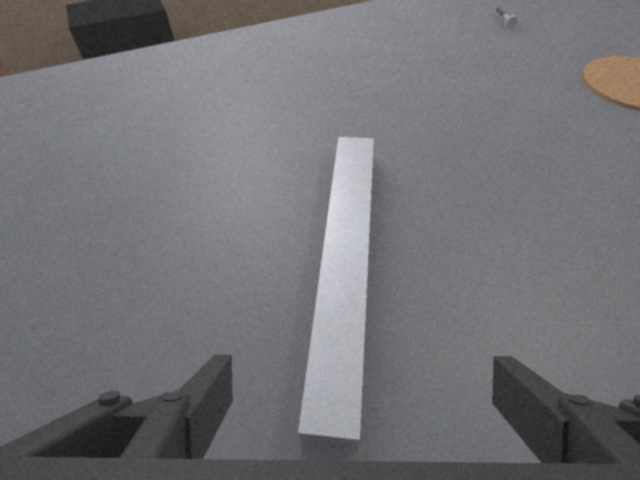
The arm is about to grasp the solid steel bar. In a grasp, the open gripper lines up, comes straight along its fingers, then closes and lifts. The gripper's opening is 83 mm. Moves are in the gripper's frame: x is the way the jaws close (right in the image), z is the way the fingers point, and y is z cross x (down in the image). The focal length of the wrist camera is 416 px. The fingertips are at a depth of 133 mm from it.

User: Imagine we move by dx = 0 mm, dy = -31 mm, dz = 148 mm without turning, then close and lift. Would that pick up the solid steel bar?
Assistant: Yes

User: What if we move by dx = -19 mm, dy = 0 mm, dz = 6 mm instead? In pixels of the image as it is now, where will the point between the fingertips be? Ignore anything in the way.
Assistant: (303, 371)

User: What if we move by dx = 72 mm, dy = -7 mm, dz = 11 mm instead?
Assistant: (570, 346)

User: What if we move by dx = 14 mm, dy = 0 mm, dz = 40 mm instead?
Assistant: (388, 339)

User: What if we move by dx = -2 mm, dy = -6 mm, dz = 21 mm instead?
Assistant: (351, 339)
